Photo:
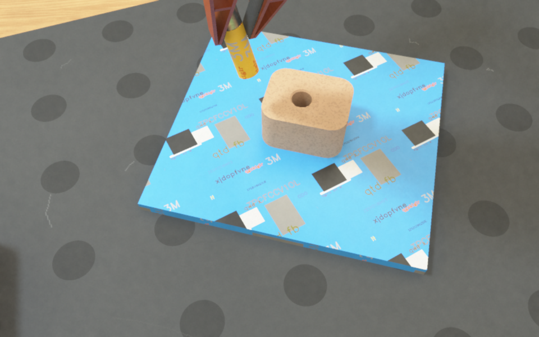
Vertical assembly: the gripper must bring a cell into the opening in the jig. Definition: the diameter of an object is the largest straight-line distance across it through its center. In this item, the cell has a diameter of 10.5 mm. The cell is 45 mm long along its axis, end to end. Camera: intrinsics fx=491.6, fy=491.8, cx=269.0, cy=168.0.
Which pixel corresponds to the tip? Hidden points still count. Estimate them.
(248, 73)

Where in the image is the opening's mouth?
(301, 98)

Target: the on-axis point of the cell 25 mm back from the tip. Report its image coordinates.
(232, 27)

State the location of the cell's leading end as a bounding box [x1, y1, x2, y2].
[239, 66, 258, 79]

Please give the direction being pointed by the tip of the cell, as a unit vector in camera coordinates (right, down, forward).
[0.28, 0.69, 0.67]

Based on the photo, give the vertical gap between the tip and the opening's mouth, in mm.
27.3 mm

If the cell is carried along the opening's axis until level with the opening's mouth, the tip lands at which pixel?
(250, 108)

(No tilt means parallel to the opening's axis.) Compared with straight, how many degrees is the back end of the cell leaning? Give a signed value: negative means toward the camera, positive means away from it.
+13°

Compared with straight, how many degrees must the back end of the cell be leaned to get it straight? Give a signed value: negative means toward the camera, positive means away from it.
-13°

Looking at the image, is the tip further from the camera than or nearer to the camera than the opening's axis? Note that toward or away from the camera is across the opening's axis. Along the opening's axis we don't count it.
Nearer

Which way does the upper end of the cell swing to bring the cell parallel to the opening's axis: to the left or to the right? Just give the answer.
Right

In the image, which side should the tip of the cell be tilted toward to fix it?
Left

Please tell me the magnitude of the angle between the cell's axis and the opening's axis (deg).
21 degrees
